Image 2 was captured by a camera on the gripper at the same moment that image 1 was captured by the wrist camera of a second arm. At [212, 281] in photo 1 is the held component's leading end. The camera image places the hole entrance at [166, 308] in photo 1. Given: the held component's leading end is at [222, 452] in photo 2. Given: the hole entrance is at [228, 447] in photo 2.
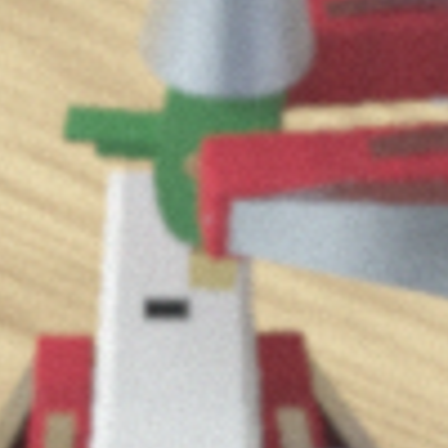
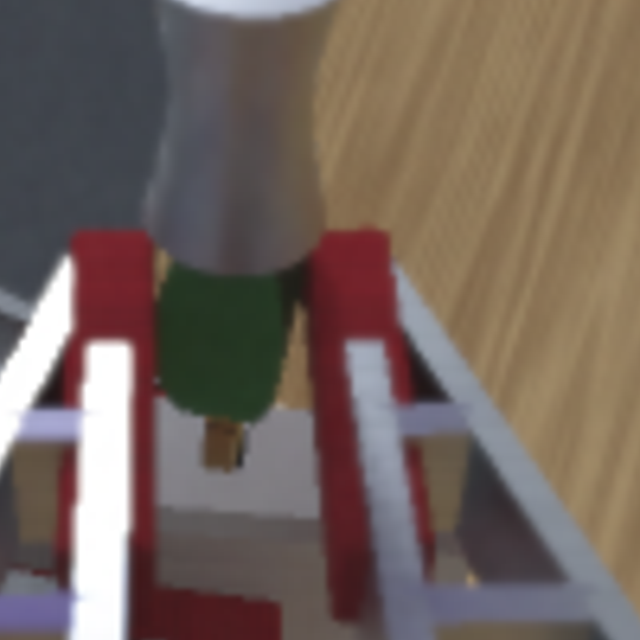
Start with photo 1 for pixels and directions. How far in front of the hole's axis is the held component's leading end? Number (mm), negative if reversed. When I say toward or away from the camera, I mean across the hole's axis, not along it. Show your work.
Photo 1: tip at [212, 281], hole at [166, 308]
Photo 2: tip at [222, 452], hole at [228, 447]
Let g be the gap along the axis, d the offset away from photo 1's camera, and s the offset to the right in photo 1
s ≈ 4.1 mm
In photo 1 it looks 2.5 mm out along the axis: 0.66 g + 0.75 d - 0.02 s = 2.5
In photo 2 it looks -0.5 mm across the axis (right is positive): 1.0 d - 0.1 s = -0.5
Solving: g = 4.0 mm, d = -0.1 mm
Final answer: 0.1
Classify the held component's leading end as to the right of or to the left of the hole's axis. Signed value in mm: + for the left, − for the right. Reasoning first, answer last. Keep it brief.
Tip at [212, 281], hole at [166, 308]
Gap along the axis ≈ 4.0 mm
Pushed straight in, it lands at [211, 310]
Its miss has a component of 44.4 px to the right
Scale that way ≈ 10.95 px/mm
Offset = 44.4 / 10.95 = 4.1 mm
Final answer: -4.1
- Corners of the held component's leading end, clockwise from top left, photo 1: [190, 269], [237, 273], [235, 293], [188, 289]
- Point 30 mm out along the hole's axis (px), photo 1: [169, 27]
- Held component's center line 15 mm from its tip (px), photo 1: [220, 147]
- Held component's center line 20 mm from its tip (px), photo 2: [232, 261]
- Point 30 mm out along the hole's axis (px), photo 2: [235, 156]
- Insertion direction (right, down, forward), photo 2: [-0.03, 0.72, 0.70]
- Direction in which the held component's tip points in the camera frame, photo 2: [-0.05, 0.72, 0.70]
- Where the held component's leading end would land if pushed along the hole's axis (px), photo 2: [221, 485]
